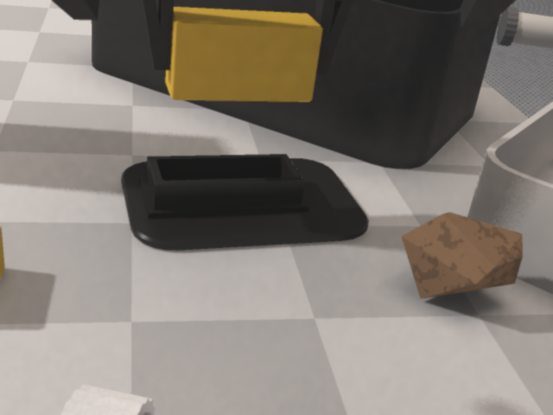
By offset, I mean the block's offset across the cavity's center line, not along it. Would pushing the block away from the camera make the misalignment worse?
No
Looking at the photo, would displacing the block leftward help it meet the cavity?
Yes
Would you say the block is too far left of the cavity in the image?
No
